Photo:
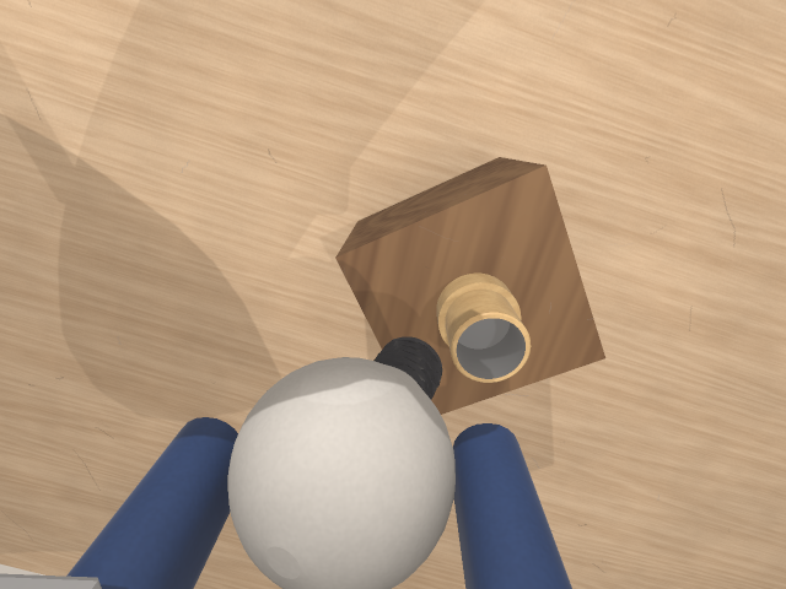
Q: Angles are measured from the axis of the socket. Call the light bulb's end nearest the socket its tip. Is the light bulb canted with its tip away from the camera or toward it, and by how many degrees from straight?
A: Tip away from the camera, 6°

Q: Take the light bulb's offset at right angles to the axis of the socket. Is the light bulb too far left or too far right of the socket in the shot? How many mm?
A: Left, 20.7 mm

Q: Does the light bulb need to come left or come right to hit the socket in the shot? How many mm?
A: Right, 20.7 mm

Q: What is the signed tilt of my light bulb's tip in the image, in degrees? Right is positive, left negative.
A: 17°

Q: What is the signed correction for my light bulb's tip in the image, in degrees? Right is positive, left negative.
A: -17°
